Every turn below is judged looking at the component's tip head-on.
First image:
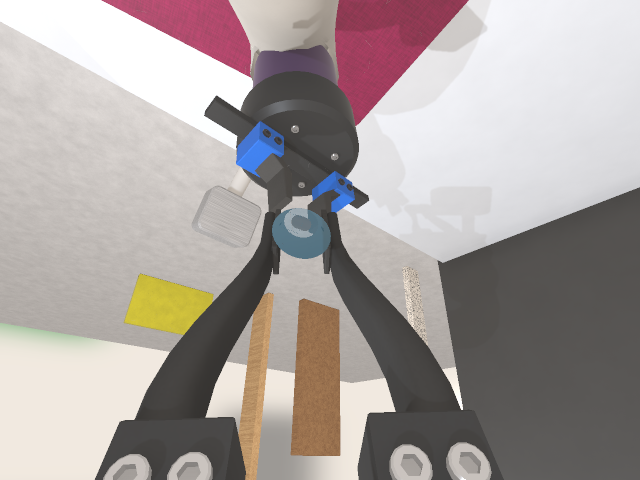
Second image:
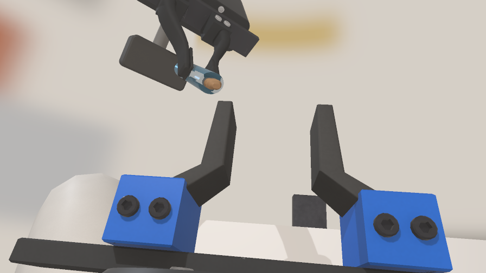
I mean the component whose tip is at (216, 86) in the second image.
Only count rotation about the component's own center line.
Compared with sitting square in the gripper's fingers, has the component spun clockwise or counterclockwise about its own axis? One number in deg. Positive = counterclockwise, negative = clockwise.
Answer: 21
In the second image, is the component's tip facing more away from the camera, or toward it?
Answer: toward
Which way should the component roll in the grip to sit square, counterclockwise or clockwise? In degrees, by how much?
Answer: clockwise, 21 deg
